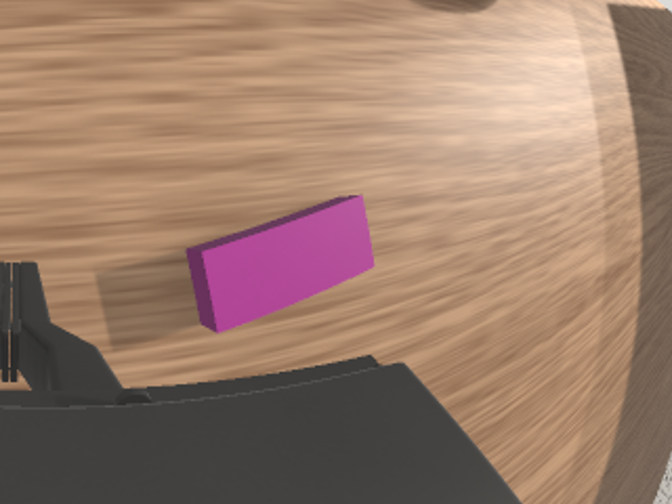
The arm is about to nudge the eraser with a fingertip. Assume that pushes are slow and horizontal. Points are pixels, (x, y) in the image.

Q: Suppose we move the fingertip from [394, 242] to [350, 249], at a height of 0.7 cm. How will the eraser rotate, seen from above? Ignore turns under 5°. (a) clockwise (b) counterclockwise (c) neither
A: c

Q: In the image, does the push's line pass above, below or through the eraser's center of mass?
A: Through it
